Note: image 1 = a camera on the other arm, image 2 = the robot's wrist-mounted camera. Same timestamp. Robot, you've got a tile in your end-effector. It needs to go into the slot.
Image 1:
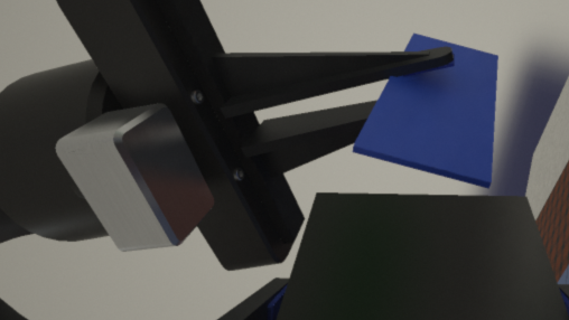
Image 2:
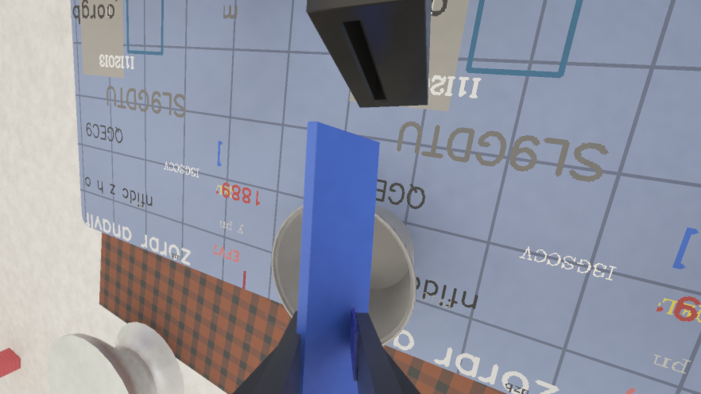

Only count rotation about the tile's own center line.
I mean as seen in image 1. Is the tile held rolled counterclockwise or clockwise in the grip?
Clockwise
